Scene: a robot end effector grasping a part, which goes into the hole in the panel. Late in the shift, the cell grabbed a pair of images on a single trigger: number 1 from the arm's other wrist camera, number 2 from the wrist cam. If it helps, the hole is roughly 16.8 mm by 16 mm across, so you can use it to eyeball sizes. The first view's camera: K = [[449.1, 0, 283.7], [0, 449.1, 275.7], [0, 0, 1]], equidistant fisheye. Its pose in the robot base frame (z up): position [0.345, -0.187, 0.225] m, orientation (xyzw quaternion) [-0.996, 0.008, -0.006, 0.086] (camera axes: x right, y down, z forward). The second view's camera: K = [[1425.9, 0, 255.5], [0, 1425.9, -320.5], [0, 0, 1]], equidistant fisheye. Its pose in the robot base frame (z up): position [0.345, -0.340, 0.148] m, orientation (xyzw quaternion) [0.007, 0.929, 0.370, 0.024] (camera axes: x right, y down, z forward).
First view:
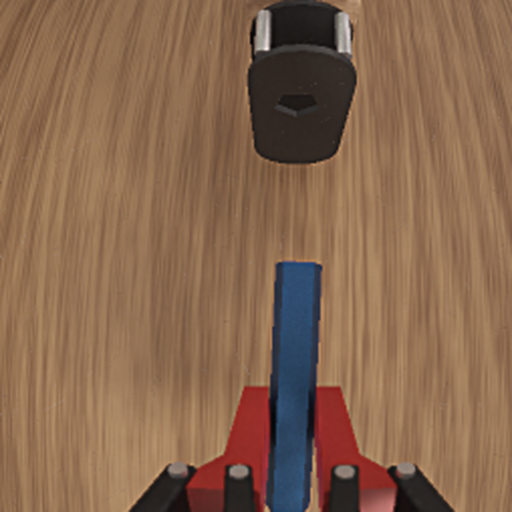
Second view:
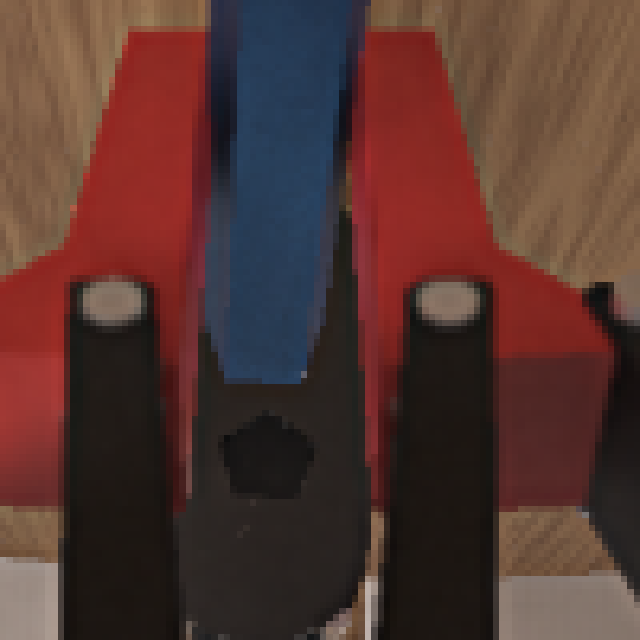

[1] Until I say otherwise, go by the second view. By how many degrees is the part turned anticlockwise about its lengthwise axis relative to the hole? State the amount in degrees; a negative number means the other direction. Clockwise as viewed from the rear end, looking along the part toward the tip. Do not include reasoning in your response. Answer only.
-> 1.6

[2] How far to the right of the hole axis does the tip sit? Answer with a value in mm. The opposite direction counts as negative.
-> -0.8

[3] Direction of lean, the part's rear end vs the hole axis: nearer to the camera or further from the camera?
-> Further

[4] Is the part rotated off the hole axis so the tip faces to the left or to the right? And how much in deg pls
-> Left, 1.9°

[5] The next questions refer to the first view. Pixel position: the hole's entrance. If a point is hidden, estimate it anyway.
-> [297, 105]

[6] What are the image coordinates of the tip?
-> [298, 263]

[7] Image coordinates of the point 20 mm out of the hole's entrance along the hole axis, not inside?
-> [297, 153]

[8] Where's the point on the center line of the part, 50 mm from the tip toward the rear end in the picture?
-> [292, 415]

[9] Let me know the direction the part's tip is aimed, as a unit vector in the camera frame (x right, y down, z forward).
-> [0.04, -1.00, 0.06]

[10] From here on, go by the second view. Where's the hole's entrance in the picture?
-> [267, 457]

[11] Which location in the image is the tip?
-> [263, 338]

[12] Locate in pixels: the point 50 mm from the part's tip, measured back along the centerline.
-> [281, 128]

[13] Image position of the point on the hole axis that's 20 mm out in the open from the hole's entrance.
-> [267, 425]

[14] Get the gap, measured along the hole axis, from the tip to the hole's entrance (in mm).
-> 59.0 mm

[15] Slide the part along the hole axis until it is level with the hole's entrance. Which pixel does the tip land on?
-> [262, 454]

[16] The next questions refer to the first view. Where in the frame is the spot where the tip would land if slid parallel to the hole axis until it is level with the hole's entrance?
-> [299, 106]

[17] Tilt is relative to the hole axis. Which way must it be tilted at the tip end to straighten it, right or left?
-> left

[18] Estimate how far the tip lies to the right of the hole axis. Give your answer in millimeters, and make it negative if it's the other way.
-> 0.8
